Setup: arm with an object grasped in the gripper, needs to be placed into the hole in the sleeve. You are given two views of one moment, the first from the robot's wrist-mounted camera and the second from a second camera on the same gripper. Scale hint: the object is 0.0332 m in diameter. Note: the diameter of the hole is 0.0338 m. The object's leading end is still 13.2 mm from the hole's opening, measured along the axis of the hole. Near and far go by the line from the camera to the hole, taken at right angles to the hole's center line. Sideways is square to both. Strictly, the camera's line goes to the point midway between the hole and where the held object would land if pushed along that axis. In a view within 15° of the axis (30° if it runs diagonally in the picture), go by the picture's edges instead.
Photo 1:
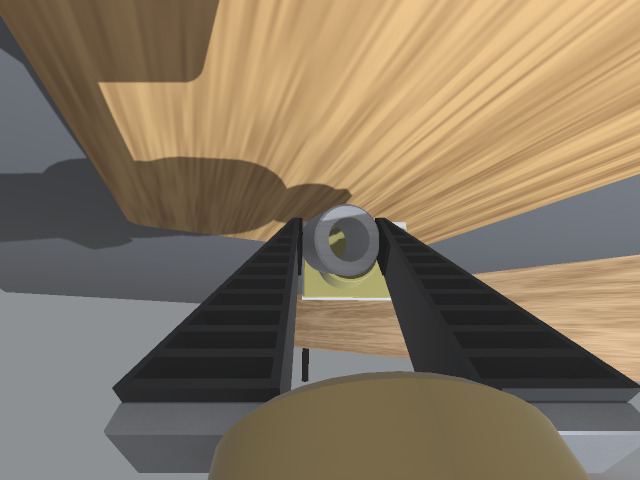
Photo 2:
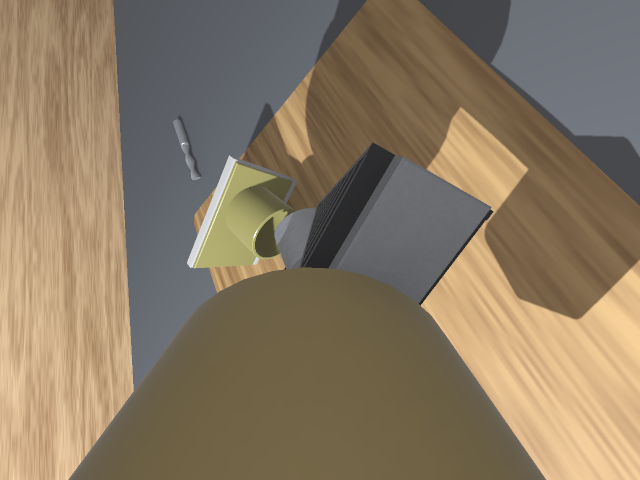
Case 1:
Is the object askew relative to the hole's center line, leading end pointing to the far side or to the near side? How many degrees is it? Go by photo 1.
7° to the far side
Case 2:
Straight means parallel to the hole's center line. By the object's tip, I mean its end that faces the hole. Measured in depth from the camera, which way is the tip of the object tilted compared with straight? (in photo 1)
Away from the camera
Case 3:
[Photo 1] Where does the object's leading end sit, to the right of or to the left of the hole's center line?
left
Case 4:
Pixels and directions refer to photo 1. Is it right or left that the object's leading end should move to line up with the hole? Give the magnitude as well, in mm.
12.4 mm right
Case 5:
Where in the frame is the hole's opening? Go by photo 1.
(349, 251)
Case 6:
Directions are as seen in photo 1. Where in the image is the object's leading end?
(329, 243)
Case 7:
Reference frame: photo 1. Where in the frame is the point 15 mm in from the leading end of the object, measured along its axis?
(339, 241)
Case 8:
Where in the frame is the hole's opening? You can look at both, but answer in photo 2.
(278, 235)
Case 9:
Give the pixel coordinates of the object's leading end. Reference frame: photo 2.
(302, 229)
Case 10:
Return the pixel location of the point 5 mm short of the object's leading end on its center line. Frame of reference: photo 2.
(304, 235)
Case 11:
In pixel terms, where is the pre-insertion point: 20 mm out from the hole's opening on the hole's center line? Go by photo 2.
(298, 253)
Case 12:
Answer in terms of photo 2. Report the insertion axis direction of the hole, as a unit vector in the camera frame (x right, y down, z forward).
[-0.67, -0.55, 0.50]
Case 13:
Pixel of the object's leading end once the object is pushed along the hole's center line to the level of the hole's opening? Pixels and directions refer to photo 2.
(287, 217)
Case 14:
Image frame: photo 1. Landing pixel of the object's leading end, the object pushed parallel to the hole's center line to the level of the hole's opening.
(327, 249)
